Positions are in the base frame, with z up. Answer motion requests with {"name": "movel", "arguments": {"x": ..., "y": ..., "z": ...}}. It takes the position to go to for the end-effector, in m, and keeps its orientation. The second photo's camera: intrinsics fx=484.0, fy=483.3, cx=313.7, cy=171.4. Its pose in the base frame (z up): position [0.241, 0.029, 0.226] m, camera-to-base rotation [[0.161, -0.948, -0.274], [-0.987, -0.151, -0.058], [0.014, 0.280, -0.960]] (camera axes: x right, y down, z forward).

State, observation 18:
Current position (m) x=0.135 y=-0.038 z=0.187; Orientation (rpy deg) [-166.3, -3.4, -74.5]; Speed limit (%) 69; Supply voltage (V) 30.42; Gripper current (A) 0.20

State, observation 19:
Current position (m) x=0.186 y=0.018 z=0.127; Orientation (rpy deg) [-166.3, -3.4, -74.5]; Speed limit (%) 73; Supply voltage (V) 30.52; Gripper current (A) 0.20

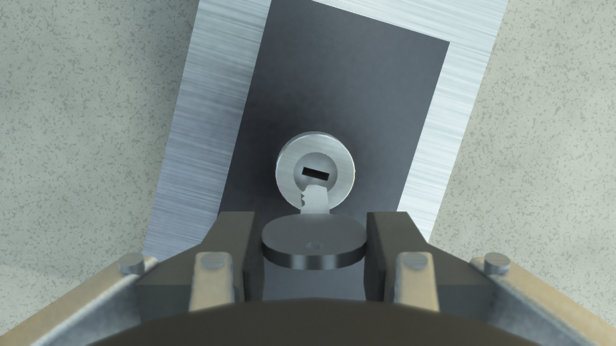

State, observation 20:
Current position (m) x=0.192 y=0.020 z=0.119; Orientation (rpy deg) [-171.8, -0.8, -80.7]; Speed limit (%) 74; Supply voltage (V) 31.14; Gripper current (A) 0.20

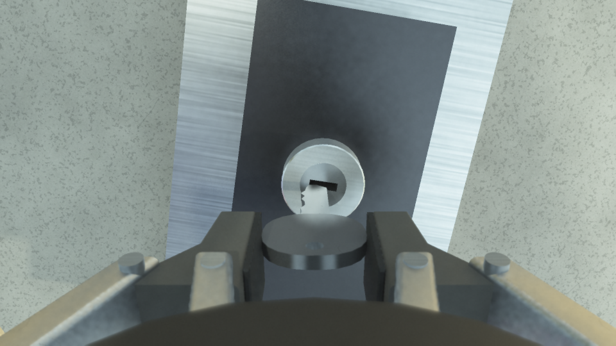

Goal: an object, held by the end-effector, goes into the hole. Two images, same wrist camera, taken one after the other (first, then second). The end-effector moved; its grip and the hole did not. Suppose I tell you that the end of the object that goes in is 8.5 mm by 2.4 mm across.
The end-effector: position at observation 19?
x=0.186 y=0.018 z=0.127

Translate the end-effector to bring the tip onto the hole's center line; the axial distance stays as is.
{"name": "movel", "arguments": {"x": 0.193, "y": 0.017, "z": 0.119}}
